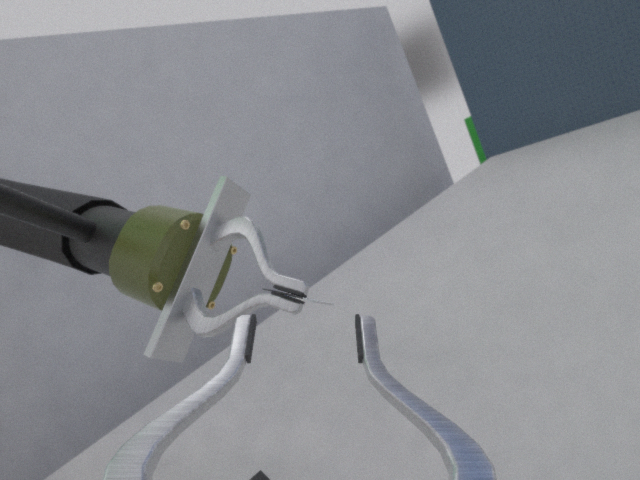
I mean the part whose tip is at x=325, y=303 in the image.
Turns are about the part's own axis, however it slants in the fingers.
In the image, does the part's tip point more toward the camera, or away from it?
Toward
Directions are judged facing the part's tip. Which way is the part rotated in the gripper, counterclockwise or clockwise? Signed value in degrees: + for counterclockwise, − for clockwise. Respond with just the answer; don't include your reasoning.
10
